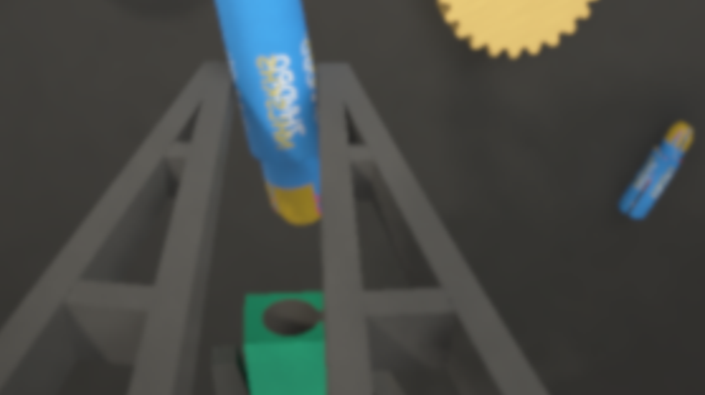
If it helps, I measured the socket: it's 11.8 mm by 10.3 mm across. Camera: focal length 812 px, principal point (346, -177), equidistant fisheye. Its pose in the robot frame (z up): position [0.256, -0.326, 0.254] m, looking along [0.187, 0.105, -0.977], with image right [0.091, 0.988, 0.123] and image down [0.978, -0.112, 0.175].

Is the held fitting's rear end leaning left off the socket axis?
Yes
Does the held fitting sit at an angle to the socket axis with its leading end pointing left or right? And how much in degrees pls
Right, 8 degrees
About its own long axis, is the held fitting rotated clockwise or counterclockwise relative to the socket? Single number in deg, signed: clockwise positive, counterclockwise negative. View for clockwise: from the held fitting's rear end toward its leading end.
2
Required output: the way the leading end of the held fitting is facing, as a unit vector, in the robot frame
[1.00, 0.06, 0.03]
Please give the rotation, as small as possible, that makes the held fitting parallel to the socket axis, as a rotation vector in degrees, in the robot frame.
[0, 1, -8]
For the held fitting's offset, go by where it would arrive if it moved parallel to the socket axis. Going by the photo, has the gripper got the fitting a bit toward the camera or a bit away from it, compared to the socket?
A bit toward the camera, 3.3 mm.
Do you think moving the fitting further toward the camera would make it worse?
Yes
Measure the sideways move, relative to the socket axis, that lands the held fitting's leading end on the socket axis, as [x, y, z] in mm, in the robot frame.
[-0.2, -3.5, -3.4]
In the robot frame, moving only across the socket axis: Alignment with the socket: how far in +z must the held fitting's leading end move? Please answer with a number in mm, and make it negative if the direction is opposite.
-3.4
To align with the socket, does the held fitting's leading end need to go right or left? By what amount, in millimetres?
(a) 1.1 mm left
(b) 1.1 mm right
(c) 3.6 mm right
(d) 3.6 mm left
d
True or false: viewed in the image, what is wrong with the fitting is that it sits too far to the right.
True
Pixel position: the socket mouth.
(290, 317)
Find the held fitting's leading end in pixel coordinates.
(304, 211)
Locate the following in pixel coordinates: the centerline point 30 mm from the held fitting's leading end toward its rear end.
(268, 47)
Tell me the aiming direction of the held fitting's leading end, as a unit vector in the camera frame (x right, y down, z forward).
[0.15, 0.97, 0.17]
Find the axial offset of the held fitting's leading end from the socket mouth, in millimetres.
27.1 mm
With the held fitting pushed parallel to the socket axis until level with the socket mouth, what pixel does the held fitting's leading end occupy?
(311, 328)
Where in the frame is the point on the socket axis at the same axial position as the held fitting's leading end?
(281, 201)
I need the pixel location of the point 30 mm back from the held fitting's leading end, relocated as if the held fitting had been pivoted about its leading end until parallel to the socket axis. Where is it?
(295, 45)
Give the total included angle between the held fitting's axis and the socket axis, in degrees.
8 degrees
